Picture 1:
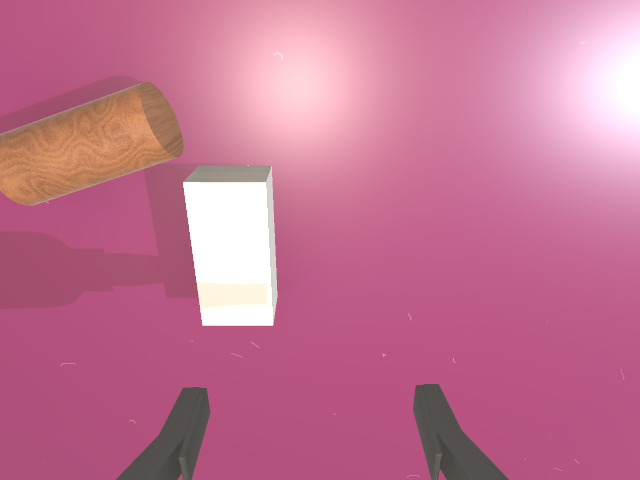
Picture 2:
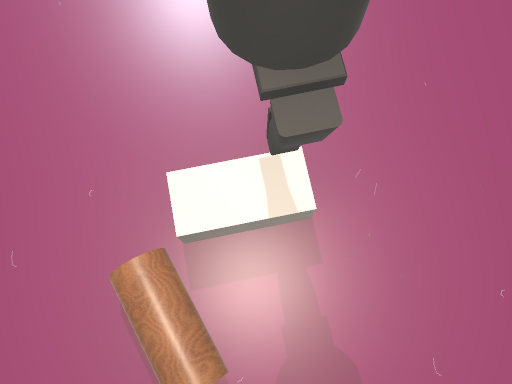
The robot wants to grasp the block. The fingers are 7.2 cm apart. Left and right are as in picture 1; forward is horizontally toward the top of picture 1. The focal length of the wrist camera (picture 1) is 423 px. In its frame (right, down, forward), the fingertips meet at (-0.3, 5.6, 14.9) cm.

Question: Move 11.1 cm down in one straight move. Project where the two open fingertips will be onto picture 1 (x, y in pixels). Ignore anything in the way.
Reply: (251, 255) and (373, 254)

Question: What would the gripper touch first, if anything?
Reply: The block

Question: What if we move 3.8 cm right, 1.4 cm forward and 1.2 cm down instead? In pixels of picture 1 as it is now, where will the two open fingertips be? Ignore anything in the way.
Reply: (317, 343) and (514, 341)

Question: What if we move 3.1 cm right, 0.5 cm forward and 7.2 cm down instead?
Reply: (302, 281) and (446, 279)
